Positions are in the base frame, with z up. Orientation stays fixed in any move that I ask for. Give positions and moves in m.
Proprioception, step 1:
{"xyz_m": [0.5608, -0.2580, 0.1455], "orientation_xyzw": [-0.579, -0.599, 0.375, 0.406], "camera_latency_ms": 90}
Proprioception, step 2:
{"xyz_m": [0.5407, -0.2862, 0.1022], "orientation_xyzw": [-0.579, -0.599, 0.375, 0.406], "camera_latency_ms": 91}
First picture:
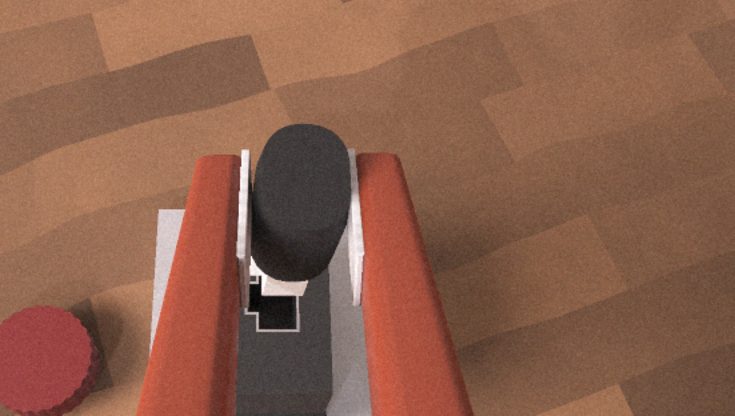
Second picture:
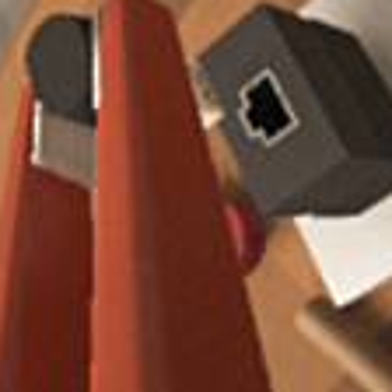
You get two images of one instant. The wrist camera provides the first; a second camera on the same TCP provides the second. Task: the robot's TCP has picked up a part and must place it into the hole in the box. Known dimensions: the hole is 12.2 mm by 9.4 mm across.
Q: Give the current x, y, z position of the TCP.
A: [0.5407, -0.2862, 0.1022]

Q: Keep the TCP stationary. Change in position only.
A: [0.0000, 0.0000, 0.0000]

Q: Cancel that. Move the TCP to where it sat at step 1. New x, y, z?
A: [0.5608, -0.2580, 0.1455]

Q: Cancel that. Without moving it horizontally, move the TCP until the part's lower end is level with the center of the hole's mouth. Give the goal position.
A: [0.5407, -0.2862, 0.0780]
